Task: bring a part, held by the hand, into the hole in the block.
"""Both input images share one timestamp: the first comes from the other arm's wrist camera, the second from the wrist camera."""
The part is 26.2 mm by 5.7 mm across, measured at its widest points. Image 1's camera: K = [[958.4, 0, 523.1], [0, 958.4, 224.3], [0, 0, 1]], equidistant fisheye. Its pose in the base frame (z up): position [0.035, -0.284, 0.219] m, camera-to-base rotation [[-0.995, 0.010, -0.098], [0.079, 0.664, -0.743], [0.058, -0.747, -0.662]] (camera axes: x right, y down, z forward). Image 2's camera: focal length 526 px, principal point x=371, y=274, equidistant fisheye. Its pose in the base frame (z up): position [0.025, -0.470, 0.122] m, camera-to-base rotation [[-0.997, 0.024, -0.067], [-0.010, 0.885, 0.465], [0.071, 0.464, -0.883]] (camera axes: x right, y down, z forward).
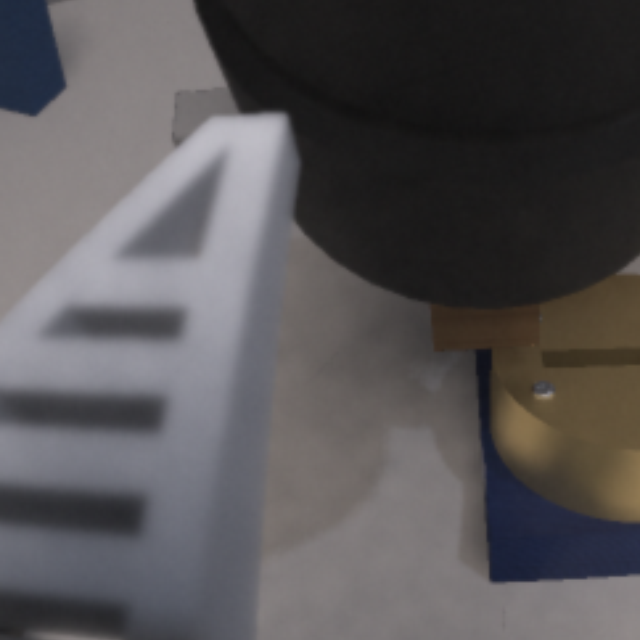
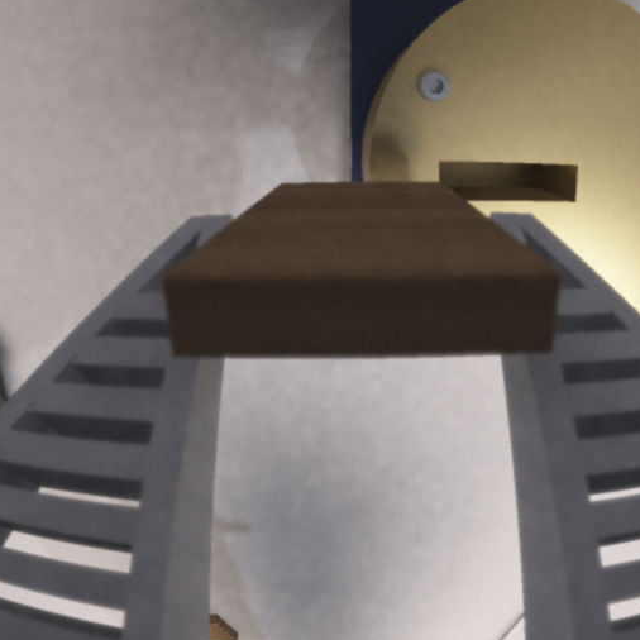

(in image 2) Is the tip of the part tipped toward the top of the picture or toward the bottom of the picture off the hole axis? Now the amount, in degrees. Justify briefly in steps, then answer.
Tip at x=361, y=198
50 mm back along its center line: x=361, y=293
If it were straight, that would be at x=396, y=294
The difference has a component of 0.9 px toward the top of the picture
At about 12.98 px/mm, that's 0.9 / 12.98 = 0.1 mm
Its back end leans asin(0.1 / 50) = 0° that way
=> 0 degrees
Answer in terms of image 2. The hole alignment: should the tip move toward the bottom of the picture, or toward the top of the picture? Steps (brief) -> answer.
Tip at x=361, y=198, hole at x=511, y=181
Gap along the axis ≈ 7.4 mm
Pushed straight in, it lands at x=358, y=192
Its miss has a component of 11.8 px toward the bottom of the picture
Scale that way ≈ 5.44 px/mm
Offset = 11.8 / 5.44 = 2.2 mm
=> Up
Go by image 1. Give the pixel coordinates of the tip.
x=486, y=342
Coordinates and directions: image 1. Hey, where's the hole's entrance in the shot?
x=595, y=357
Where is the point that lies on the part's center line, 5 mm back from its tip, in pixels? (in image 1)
x=485, y=325
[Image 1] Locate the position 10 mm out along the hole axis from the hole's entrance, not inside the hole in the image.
x=598, y=326
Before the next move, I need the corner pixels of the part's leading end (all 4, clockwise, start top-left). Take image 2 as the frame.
x=281, y=182, x=439, y=181, x=439, y=215, x=283, y=216
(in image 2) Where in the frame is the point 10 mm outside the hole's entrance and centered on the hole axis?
x=530, y=188
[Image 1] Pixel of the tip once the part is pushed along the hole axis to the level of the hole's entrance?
x=485, y=365
